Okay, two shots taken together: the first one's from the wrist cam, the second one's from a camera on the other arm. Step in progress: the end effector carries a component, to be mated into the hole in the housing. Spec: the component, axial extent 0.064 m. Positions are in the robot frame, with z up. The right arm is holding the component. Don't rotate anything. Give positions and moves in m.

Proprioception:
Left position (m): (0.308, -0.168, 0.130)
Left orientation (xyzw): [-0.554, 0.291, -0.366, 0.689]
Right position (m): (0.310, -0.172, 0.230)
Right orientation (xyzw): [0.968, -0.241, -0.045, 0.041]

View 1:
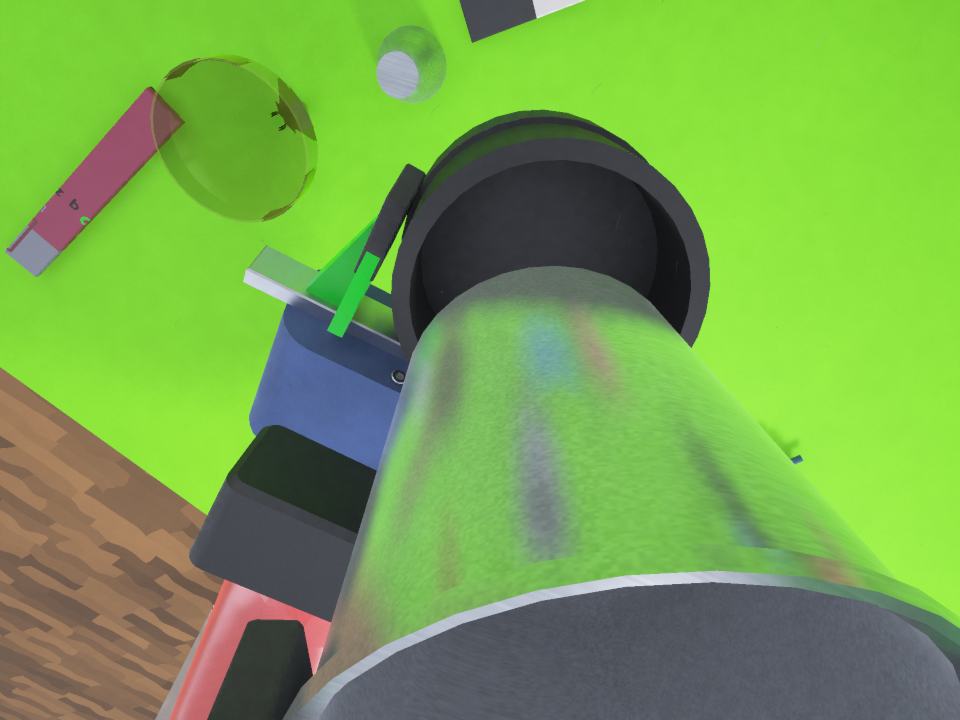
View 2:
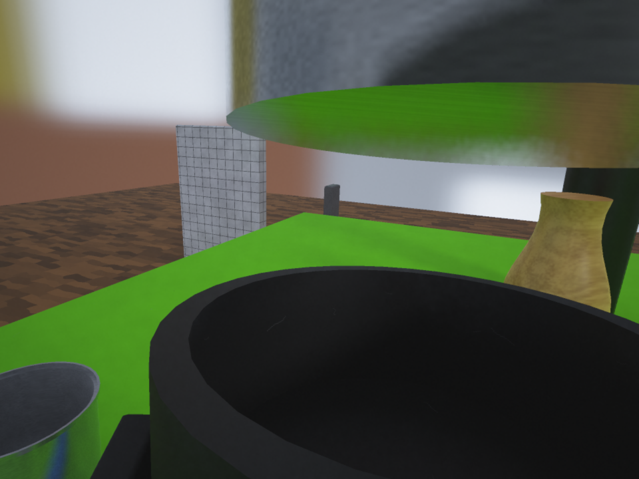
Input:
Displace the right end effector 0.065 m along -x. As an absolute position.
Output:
(0.245, -0.172, 0.230)
